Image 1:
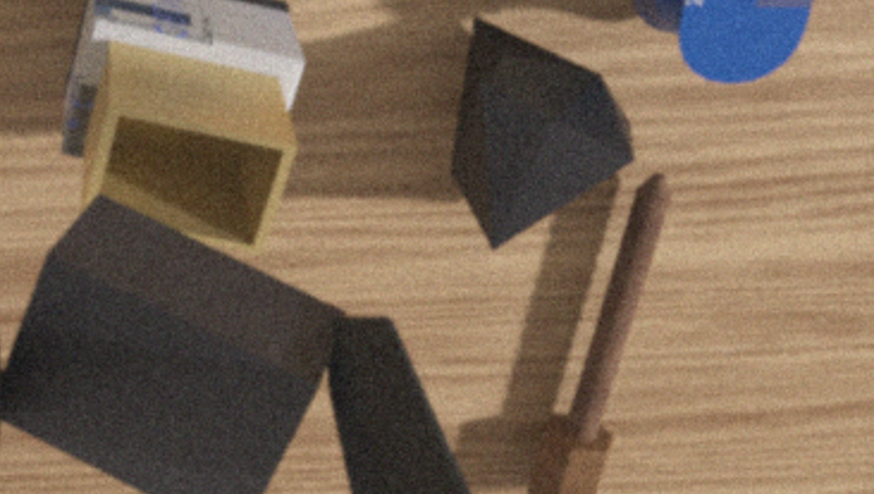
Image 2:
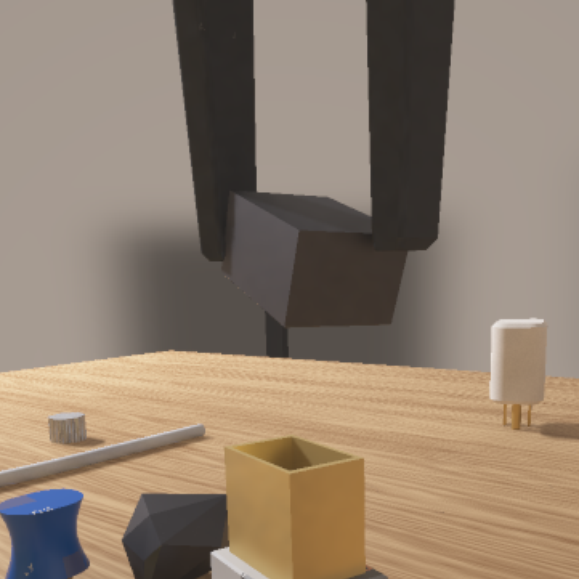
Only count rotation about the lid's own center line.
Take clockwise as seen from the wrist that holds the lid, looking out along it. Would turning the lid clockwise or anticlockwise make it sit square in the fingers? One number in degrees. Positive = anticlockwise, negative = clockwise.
22
